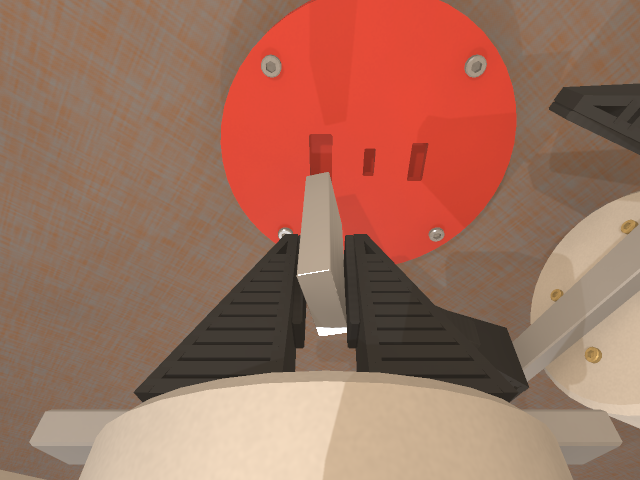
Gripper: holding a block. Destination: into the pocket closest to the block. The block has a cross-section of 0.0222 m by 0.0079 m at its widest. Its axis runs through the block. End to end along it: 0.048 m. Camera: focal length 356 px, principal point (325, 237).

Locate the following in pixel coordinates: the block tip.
(324, 202)
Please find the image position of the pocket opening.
(320, 162)
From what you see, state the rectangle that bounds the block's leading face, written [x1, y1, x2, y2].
[305, 171, 342, 229]
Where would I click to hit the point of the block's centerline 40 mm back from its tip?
(324, 283)
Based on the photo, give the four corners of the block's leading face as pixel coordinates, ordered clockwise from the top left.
(305, 176), (328, 171), (342, 225), (321, 229)
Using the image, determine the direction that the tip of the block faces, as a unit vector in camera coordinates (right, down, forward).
[0.00, -0.60, 0.80]
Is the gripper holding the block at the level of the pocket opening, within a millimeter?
No
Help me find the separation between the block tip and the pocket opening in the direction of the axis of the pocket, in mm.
24.2 mm
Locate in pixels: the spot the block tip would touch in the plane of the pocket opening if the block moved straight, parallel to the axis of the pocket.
(325, 170)
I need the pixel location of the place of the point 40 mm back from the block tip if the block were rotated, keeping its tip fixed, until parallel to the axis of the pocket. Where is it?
(324, 283)
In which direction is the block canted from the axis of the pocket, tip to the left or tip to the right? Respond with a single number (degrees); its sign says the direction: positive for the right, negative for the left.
0
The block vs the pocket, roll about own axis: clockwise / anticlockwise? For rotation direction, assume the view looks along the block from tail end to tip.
Anticlockwise
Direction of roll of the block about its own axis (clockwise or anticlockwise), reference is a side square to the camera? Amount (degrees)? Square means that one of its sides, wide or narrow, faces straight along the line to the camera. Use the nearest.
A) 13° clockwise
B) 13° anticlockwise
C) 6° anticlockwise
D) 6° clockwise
B
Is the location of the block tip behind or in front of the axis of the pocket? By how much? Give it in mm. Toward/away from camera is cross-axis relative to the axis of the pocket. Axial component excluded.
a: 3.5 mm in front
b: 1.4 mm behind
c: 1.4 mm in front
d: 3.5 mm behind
d
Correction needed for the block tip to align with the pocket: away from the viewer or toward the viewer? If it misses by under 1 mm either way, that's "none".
Toward
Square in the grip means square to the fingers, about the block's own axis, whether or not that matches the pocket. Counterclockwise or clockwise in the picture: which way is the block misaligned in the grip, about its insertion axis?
counterclockwise
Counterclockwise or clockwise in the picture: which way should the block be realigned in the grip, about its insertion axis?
clockwise
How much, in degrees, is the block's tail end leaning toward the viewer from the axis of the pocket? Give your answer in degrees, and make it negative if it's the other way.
0
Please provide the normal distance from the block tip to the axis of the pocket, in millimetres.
3.9 mm
